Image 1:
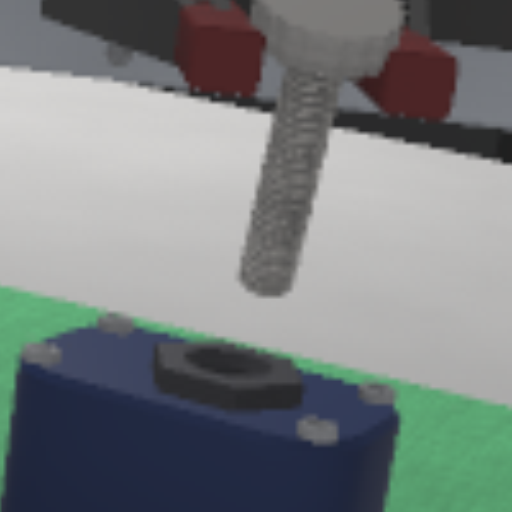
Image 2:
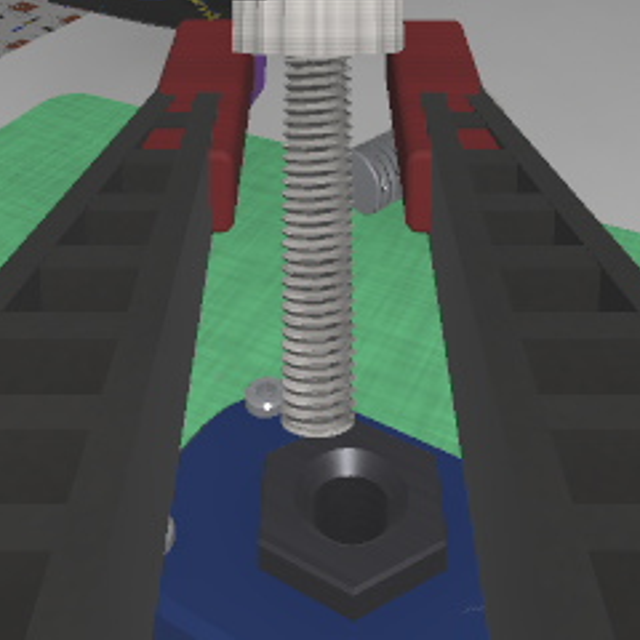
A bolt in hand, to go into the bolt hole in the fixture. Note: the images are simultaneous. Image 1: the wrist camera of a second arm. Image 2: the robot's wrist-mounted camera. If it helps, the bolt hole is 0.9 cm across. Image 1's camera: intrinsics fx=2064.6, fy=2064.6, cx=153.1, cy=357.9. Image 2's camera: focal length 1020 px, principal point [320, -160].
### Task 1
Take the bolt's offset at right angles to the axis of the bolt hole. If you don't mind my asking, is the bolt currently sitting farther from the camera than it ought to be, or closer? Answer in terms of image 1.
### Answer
farther
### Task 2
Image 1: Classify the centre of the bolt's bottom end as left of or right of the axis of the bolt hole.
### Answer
Right
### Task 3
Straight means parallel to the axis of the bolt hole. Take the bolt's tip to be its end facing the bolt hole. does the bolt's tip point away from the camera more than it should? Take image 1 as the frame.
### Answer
yes
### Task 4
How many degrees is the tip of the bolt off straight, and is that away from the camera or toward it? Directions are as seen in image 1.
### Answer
21°, away from the camera
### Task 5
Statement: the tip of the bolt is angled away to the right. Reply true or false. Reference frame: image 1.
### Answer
false
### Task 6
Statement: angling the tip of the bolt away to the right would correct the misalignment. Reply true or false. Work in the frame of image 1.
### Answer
true
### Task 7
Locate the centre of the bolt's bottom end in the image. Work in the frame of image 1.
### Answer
[265, 281]
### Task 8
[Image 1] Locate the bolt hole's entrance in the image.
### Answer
[228, 362]
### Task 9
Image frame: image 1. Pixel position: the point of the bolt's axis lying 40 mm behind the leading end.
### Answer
[324, 30]
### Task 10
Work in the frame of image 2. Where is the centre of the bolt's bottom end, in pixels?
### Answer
[317, 423]
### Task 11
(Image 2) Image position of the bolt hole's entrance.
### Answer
[350, 494]
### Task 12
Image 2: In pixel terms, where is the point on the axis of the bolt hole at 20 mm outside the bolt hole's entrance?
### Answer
[352, 337]
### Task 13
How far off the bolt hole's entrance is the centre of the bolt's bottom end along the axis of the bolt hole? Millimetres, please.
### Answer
11.6 mm
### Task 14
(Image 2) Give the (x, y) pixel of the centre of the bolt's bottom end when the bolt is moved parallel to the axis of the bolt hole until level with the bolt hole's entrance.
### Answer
[317, 513]
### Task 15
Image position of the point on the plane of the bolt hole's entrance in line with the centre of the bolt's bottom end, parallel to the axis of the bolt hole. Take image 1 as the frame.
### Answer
[252, 360]
